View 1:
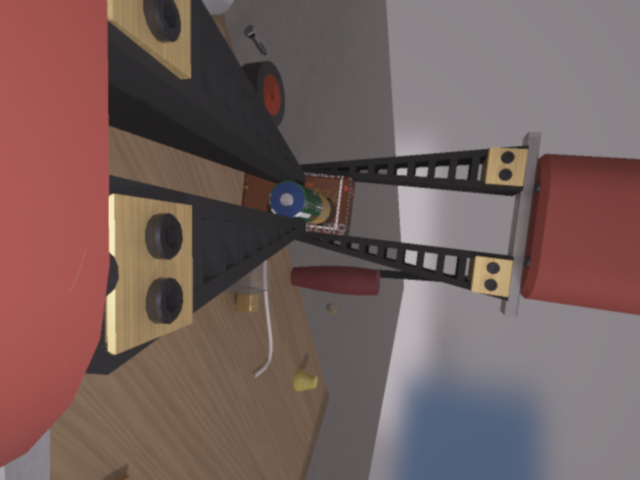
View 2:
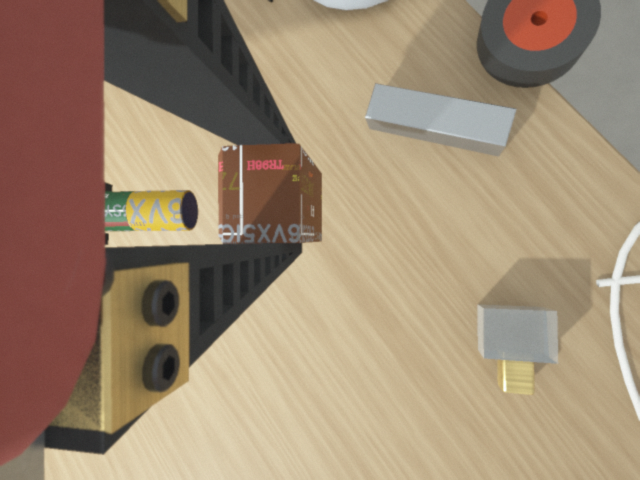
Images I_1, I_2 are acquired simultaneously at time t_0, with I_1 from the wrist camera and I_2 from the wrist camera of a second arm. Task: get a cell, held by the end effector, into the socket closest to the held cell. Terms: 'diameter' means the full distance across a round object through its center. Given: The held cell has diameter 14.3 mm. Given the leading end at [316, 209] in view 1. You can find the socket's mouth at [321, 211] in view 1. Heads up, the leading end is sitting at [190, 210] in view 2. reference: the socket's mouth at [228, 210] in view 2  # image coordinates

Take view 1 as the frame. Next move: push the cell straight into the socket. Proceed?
Yes. It's lined up and straight, so guide it straight in.
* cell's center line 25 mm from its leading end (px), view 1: [303, 205]
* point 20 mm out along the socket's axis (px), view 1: [313, 208]
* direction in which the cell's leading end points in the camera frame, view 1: [0.20, -0.01, 0.98]
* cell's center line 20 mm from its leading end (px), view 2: [137, 211]
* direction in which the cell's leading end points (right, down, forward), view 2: [0.99, 0.00, -0.12]
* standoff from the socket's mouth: 0.0139 m
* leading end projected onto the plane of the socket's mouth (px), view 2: [228, 209]
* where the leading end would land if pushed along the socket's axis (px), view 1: [321, 210]
